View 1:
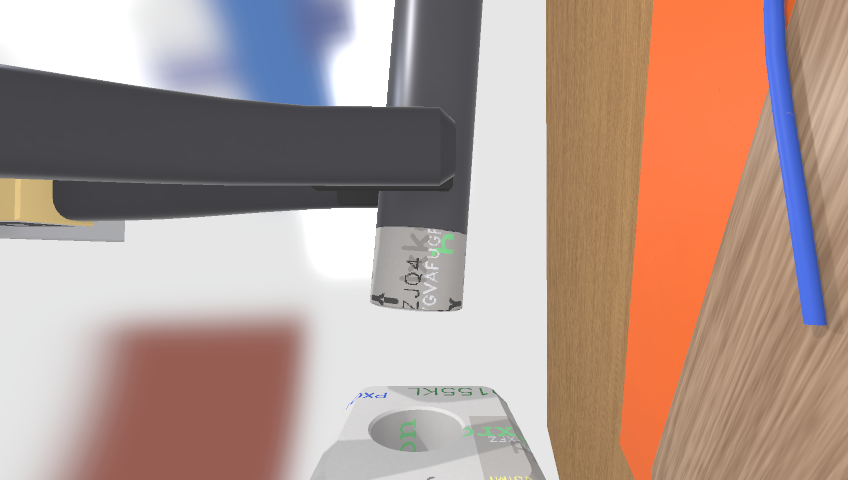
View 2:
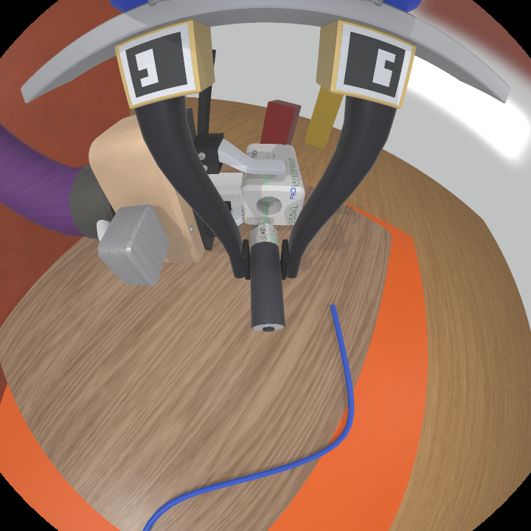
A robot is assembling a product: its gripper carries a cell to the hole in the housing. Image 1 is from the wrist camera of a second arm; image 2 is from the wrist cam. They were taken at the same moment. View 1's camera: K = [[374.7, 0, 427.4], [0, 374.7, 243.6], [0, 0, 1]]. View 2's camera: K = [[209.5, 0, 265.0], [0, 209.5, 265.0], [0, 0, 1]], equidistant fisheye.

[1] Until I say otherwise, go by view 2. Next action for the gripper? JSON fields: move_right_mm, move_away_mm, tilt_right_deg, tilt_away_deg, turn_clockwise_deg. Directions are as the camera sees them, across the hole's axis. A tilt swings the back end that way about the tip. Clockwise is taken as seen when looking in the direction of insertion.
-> {"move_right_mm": 3.0, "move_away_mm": 0.2, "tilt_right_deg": -2, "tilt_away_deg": -4, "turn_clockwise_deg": 0}
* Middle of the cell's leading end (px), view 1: [415, 306]
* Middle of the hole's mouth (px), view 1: [417, 426]
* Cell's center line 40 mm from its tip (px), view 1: [434, 58]
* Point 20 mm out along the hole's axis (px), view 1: [417, 302]
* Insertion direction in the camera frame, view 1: [0.00, 1.00, -0.02]
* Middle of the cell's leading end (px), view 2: [263, 231]
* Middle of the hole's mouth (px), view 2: [268, 206]
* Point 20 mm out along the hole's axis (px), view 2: [269, 231]
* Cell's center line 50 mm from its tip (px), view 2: [268, 327]
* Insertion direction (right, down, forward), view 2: [0.00, -0.84, 0.54]
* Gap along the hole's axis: 1.98 cm
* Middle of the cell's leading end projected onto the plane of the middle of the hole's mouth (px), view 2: [263, 206]
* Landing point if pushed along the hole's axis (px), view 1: [415, 435]

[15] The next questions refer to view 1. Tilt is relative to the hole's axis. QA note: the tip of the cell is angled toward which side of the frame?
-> Left

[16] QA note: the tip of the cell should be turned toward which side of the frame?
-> Right
